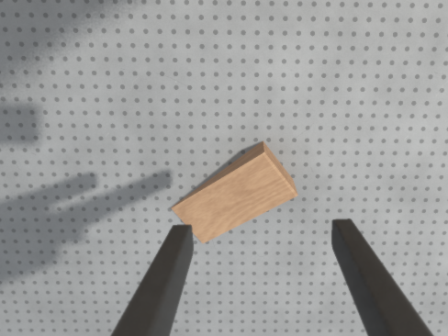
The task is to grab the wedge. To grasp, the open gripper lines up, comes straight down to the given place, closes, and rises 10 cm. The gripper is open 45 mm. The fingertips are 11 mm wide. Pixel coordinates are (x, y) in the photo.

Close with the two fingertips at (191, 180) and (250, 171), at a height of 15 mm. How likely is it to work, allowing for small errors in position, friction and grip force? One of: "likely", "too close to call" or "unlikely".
unlikely
